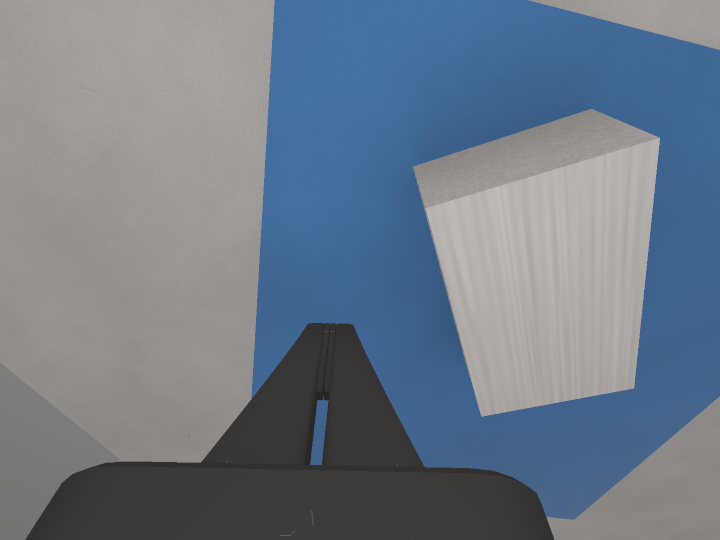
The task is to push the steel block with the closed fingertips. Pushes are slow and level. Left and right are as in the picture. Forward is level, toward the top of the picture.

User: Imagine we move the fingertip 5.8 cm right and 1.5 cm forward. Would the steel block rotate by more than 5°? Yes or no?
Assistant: No

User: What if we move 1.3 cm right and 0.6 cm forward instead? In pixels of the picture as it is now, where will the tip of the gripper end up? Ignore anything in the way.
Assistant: [368, 314]

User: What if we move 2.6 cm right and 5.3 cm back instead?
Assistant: [396, 417]

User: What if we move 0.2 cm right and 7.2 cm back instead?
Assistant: [342, 441]

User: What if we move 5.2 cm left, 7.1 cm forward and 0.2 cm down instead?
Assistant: [111, 112]
